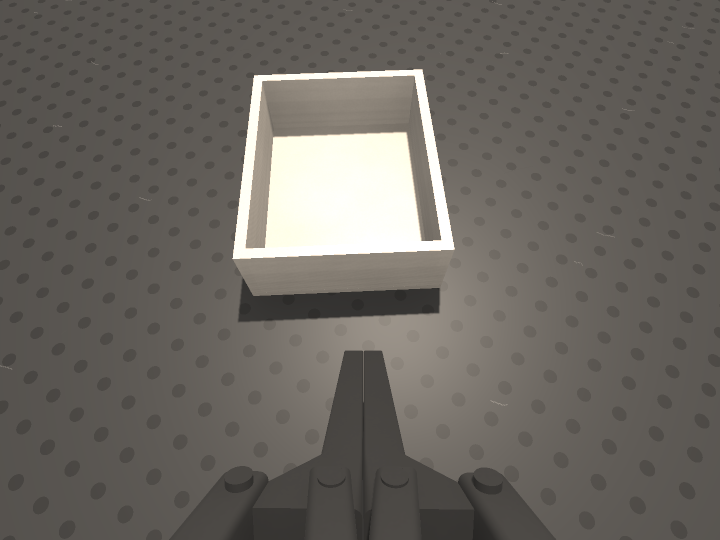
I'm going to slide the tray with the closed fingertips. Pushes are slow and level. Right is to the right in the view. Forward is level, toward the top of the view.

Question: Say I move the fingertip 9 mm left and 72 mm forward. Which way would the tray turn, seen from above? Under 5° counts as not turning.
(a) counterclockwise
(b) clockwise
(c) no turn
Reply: c

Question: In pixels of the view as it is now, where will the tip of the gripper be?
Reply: [340, 203]

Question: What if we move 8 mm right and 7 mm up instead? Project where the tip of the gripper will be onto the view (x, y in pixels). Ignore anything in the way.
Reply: [390, 379]

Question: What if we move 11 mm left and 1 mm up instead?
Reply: [328, 383]

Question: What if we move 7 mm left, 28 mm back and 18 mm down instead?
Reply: [342, 481]

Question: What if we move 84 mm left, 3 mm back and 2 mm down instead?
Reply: [103, 394]
